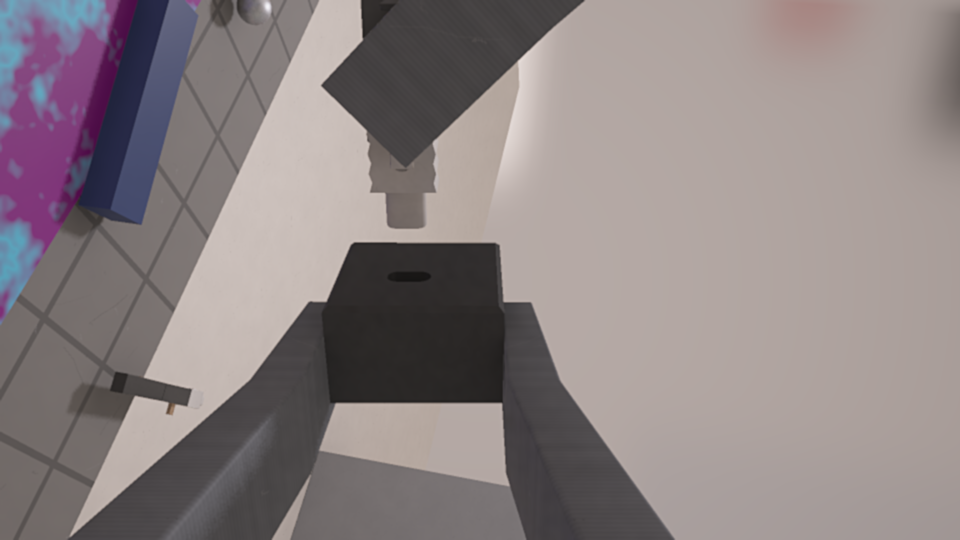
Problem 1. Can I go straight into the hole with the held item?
Yes. It's lined up and straight, so push it straight in.
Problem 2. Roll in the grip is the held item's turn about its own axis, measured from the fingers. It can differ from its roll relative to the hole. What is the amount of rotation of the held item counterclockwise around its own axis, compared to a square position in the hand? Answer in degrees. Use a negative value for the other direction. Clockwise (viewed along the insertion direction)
0
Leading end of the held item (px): [407, 225]
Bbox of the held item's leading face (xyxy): [386, 221, 426, 229]
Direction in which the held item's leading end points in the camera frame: [0.00, 0.91, 0.41]
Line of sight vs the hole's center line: 66 degrees
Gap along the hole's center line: 8.4 mm
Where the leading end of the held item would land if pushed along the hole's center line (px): [409, 276]
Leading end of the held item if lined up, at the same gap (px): [407, 225]
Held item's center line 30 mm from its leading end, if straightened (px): [398, 12]
